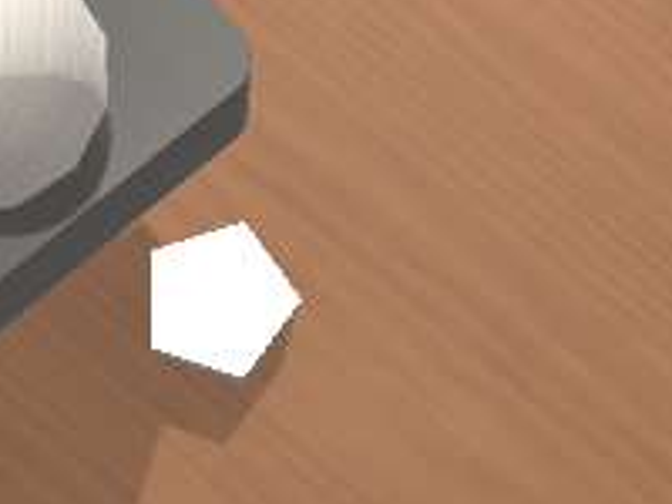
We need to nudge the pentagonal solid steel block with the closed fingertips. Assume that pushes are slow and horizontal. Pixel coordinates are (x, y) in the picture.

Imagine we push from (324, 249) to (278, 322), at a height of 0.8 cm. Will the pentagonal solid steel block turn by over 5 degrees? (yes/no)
yes
